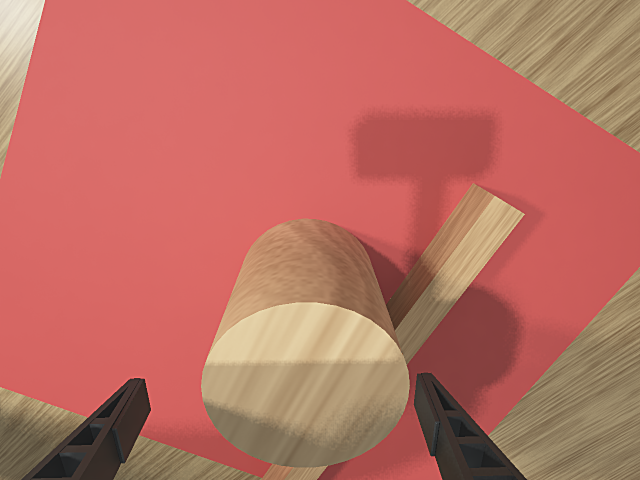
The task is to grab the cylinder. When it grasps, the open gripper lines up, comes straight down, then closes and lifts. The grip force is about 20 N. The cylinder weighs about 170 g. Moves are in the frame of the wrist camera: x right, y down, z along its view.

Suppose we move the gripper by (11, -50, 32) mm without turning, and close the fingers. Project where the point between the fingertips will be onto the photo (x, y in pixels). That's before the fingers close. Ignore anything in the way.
(315, 239)

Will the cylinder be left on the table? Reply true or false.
true

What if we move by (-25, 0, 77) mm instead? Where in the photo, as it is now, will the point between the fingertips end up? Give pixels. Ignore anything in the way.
(249, 334)

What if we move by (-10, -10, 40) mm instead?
(267, 333)

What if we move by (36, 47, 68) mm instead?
(367, 433)

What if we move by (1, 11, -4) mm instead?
(284, 431)

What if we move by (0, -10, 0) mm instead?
(282, 361)

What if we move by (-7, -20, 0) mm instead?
(262, 331)
